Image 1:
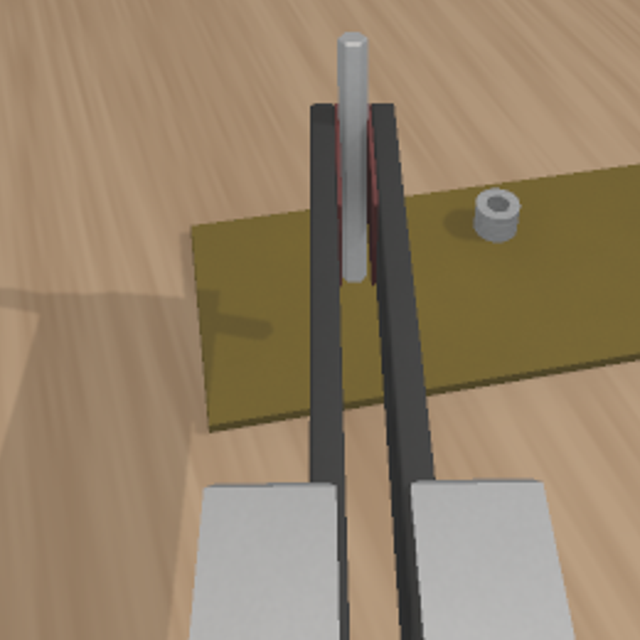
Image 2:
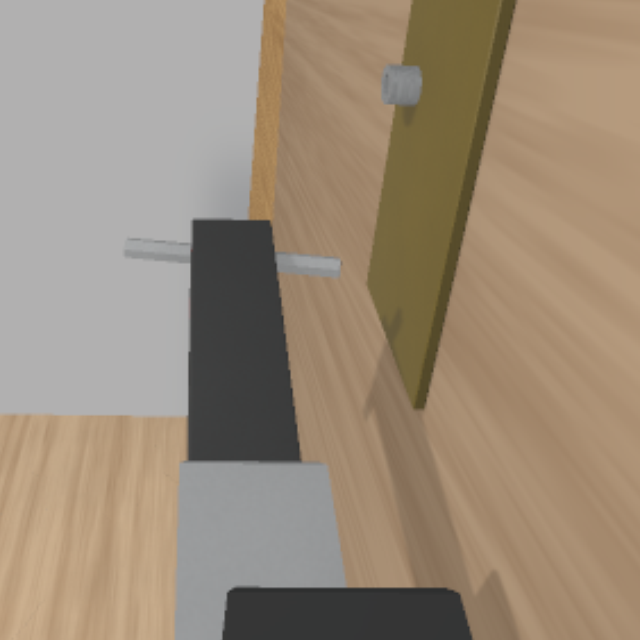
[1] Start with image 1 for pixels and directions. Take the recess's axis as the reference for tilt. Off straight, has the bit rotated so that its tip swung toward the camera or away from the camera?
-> Toward the camera
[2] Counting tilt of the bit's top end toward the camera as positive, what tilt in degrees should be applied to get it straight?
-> 6.4°
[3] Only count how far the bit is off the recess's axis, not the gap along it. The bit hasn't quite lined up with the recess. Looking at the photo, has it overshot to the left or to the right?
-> It has overshot to the left.
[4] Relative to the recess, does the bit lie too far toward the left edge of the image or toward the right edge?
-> It lies too far toward the left edge.
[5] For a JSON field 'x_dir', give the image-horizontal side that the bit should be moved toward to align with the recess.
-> right
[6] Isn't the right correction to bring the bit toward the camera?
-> No
